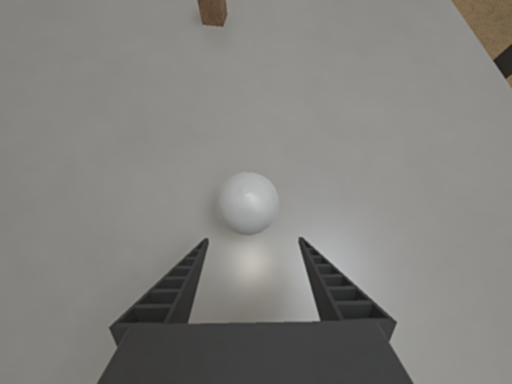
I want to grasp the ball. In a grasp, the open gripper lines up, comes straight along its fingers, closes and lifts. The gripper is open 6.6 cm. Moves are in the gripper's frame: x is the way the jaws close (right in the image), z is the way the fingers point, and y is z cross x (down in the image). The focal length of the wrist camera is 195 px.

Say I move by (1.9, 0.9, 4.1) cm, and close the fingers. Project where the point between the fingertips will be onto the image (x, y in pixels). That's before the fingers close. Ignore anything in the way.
(273, 221)

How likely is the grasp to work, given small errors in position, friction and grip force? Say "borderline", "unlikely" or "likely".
unlikely
